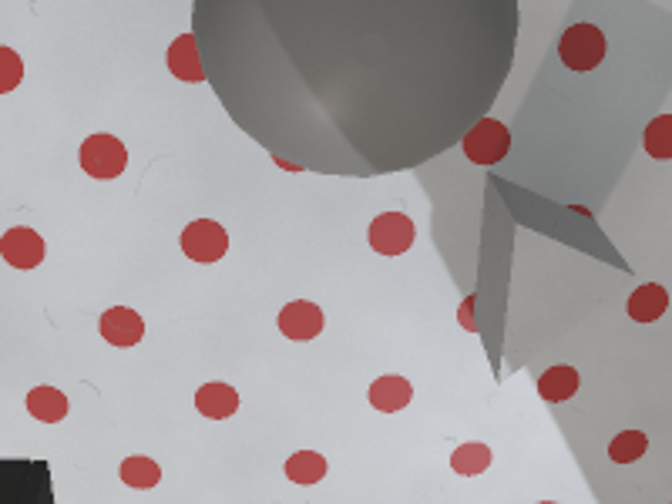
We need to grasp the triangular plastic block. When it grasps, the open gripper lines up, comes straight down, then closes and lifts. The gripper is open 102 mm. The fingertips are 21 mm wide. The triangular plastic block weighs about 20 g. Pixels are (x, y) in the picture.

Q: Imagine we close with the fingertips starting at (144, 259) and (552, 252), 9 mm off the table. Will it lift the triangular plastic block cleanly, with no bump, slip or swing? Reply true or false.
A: false
